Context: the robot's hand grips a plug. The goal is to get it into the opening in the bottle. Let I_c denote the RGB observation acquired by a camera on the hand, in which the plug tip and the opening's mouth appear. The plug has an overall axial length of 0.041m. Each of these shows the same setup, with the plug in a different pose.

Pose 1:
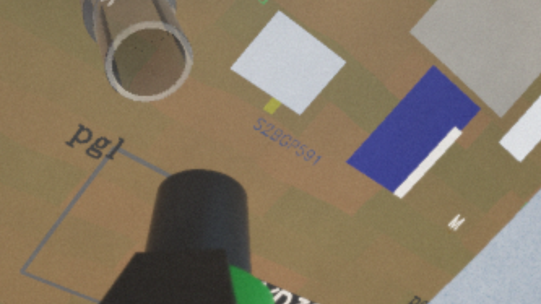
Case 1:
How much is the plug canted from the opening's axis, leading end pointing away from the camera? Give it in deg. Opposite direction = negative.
-8
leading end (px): x=201, y=199
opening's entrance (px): x=149, y=63
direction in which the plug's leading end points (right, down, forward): [0.00, -0.72, 0.69]

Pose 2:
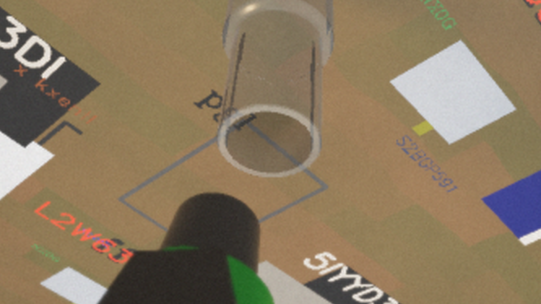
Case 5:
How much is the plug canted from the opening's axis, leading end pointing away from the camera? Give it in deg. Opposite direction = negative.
+16
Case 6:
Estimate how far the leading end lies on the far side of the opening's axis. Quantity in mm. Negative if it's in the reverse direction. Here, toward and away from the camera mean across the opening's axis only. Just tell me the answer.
-0.9
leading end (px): x=216, y=228
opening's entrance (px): x=268, y=143
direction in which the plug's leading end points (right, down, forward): [0.09, -0.49, 0.87]

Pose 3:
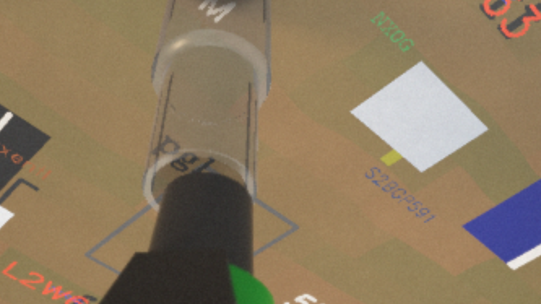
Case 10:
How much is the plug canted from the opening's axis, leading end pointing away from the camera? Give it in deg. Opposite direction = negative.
-1
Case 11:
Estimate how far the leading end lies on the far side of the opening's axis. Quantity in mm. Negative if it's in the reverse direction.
-5.9
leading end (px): x=207, y=203
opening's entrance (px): x=199, y=191
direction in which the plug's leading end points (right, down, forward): [0.04, -0.69, 0.72]

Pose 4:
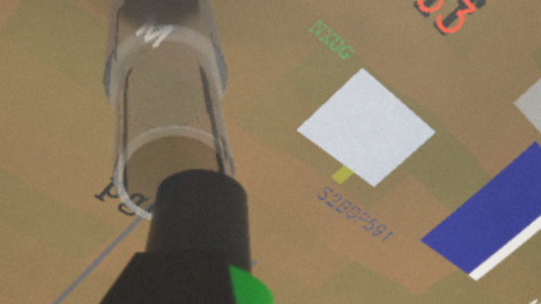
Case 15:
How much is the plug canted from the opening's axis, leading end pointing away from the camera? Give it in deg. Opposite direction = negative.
-11
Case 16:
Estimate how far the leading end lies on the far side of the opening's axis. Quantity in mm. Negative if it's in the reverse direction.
+3.2
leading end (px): x=201, y=199
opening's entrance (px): x=173, y=178
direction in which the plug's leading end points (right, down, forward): [0.00, -0.72, 0.69]

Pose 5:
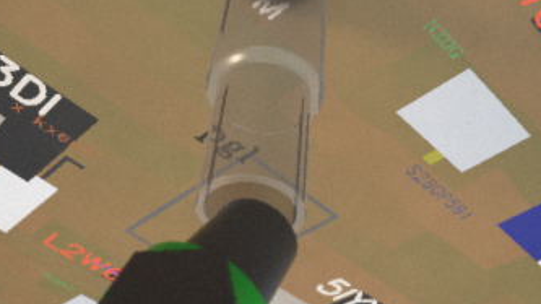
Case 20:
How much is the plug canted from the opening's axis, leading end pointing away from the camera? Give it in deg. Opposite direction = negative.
+16
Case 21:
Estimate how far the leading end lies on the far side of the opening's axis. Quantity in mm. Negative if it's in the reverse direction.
-6.2
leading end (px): x=256, y=236
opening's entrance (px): x=249, y=212
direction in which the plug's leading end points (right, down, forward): [0.42, -0.43, 0.80]

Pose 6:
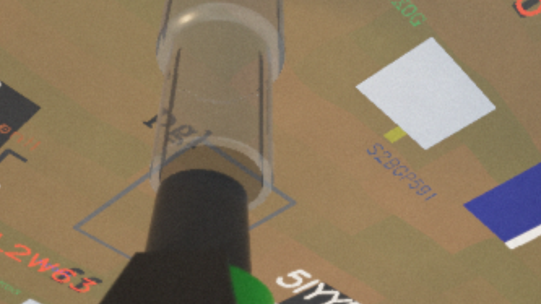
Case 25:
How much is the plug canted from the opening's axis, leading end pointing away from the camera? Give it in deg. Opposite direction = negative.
0
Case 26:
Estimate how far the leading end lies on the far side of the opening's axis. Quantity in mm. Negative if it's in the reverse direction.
+3.6
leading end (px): x=202, y=199
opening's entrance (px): x=211, y=181
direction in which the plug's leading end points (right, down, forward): [0.00, -0.72, 0.69]

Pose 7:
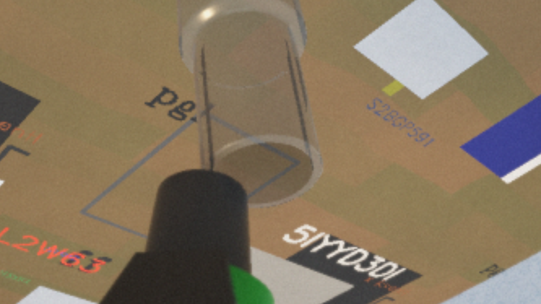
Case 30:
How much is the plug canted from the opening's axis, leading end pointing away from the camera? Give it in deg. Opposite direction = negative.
+5
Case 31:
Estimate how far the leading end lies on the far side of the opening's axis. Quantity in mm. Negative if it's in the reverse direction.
+0.5
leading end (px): x=201, y=199
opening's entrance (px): x=262, y=175
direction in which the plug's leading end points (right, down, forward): [0.00, -0.72, 0.69]

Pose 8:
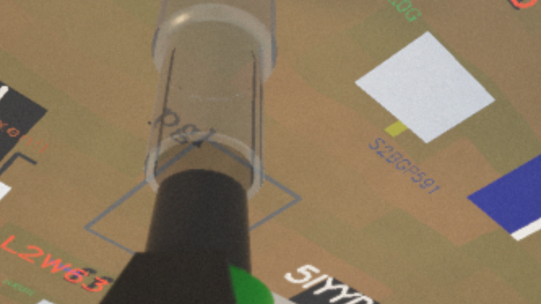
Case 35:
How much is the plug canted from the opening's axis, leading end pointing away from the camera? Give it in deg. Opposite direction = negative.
0
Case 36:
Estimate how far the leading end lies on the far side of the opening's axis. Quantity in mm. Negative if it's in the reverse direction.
0.0
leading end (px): x=201, y=199
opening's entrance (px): x=203, y=175
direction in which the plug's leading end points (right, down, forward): [0.00, -0.72, 0.69]
